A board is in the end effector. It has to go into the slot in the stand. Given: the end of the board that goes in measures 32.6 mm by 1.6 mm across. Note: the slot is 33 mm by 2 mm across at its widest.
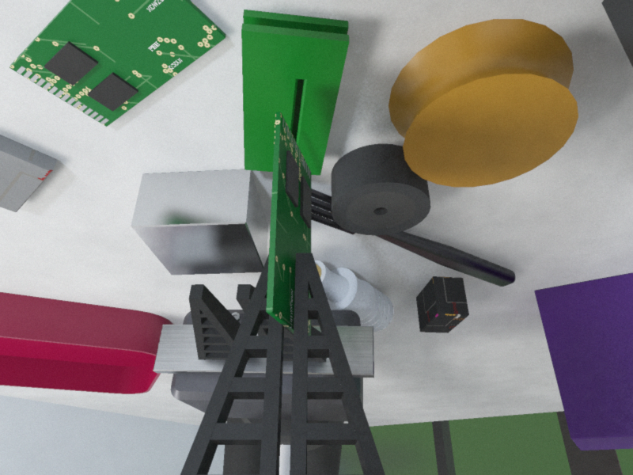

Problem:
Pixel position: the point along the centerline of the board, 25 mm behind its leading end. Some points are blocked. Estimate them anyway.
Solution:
(293, 211)
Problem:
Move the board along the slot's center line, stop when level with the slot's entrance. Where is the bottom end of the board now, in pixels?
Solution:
(295, 124)
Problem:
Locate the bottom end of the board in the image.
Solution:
(295, 144)
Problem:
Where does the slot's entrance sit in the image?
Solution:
(296, 119)
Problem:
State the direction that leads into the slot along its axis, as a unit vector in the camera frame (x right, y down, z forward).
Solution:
[0.00, -0.87, 0.49]
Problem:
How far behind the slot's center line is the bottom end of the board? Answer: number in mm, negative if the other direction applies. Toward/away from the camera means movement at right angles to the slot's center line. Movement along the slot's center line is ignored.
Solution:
2
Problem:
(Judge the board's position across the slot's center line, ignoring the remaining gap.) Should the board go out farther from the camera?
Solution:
No
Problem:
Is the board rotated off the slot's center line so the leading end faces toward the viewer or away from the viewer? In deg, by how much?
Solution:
3° toward
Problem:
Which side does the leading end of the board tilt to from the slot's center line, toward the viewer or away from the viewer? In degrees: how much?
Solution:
3° toward
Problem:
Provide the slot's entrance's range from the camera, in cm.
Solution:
15.8 cm
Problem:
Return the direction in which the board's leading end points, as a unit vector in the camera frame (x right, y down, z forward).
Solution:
[0.00, -0.89, 0.45]
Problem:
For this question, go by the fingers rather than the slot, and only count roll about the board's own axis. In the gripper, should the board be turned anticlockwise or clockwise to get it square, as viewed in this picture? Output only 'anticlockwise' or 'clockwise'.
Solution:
clockwise
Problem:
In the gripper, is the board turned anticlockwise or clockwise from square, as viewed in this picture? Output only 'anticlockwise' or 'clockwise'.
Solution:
anticlockwise
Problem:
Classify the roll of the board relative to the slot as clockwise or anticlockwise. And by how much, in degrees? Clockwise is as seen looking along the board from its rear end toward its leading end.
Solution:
23° anticlockwise
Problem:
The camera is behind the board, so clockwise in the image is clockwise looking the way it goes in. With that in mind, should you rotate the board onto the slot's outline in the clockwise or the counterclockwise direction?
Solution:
Rotate it in the clockwise direction.
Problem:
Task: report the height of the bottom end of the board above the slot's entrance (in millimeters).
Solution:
9
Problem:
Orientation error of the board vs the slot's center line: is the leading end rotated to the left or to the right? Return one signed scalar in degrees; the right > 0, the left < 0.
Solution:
0
